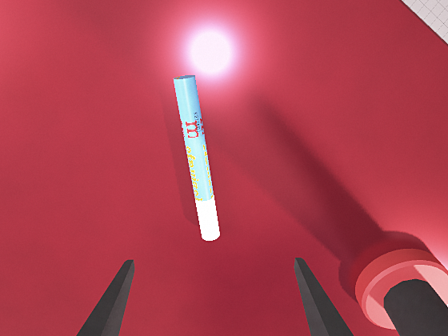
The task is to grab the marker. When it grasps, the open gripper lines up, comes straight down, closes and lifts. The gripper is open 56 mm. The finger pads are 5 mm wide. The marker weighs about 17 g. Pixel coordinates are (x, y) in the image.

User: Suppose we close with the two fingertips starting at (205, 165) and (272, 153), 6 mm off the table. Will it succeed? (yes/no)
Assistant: no
